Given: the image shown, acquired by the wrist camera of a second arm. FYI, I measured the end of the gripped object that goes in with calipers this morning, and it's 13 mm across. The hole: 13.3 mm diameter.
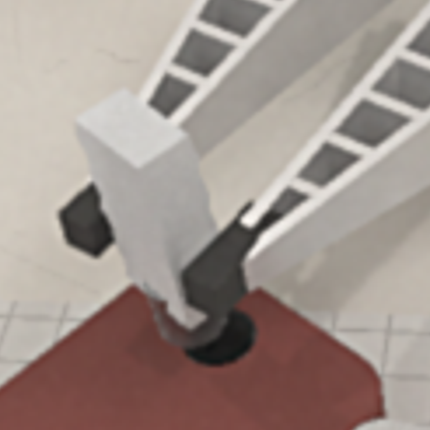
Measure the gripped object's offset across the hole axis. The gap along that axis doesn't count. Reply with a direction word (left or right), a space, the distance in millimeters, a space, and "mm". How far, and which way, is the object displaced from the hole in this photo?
left 4.1 mm

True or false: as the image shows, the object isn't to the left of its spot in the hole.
False

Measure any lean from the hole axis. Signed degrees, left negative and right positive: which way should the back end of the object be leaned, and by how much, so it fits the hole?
+2°

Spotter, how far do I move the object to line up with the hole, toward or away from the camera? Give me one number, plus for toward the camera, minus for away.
+4.4 mm

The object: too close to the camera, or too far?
Too far
